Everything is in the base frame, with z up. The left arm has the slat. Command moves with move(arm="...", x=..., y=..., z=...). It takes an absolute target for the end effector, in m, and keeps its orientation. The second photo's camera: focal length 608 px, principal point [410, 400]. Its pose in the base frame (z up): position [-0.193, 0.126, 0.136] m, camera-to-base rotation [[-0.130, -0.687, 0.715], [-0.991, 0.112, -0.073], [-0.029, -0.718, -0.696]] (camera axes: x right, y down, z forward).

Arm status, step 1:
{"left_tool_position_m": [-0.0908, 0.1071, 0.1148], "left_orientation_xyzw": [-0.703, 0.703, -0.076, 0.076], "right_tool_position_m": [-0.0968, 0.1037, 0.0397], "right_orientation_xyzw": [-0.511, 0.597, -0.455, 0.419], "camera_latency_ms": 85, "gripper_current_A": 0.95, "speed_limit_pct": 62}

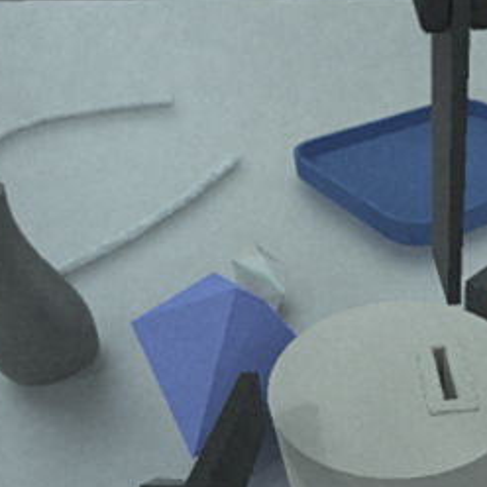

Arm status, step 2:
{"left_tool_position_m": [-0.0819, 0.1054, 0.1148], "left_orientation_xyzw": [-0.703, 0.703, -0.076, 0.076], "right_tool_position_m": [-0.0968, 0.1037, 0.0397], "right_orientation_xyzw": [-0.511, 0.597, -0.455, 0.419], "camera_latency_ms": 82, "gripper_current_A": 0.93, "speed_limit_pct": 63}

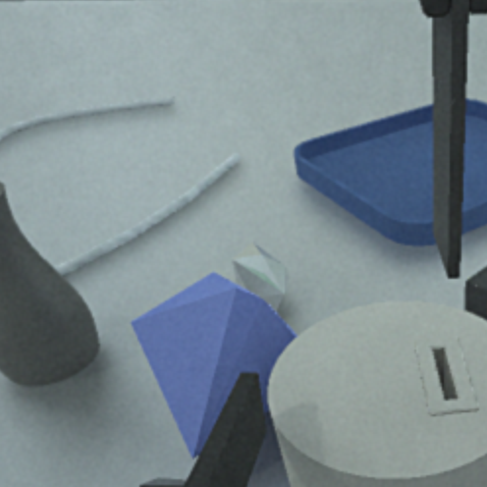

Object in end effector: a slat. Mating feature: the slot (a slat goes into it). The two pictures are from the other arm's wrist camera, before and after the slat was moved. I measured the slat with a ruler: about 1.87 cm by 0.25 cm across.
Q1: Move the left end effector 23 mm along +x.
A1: move(arm="left", x=-0.0589, y=0.1054, z=0.1148)
